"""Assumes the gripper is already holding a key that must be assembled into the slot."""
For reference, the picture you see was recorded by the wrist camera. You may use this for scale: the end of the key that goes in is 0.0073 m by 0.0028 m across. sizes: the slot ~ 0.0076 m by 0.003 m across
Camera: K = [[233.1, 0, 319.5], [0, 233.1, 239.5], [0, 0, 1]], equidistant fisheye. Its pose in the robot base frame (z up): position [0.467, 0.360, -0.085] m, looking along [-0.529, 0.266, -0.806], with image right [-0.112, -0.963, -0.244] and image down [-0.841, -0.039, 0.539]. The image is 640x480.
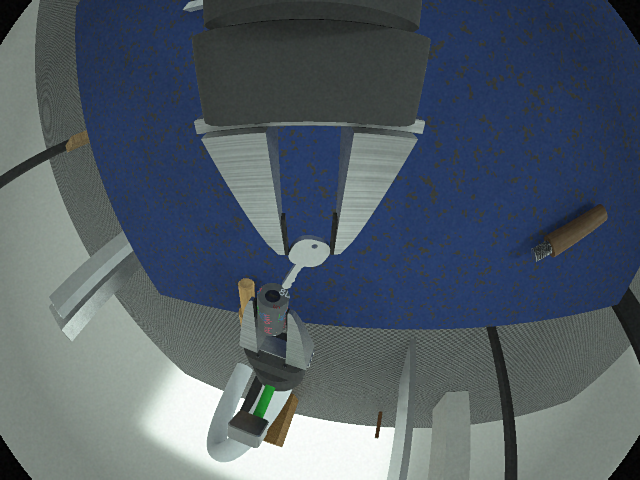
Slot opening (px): (272, 296)
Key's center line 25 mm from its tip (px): (298, 268)
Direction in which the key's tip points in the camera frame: [-0.46, 0.66, 0.59]
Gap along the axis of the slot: 21.8 mm
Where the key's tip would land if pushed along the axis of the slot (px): (283, 303)
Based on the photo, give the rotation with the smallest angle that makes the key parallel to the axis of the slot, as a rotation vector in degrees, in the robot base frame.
[-1, -2, 17]
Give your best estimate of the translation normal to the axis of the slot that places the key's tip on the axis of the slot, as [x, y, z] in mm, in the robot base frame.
[3.5, 10.1, -3.7]
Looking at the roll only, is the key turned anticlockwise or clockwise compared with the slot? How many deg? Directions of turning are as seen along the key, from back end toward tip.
Hard to tell from this view: probably between 3° clockwise and 30° anticlockwise. I'd look again from closer, or from another side.
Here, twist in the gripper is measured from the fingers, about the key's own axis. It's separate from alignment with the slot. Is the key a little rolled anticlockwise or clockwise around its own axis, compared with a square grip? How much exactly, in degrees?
Can't tell exactly from this view: somewhere between 7° clockwise and 27° anticlockwise. A closer look or another angle would help.
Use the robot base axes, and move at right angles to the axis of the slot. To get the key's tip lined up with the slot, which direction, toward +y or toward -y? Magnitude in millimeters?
10.1 mm +y
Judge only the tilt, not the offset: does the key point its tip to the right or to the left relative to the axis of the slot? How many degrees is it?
16° left
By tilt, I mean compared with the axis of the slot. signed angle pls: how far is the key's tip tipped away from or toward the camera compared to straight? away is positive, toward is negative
+3°
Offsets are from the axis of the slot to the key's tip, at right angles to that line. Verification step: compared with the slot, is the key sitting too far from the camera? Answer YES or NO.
NO
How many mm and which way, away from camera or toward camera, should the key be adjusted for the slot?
6.8 mm away from the camera.
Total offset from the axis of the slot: 11.3 mm
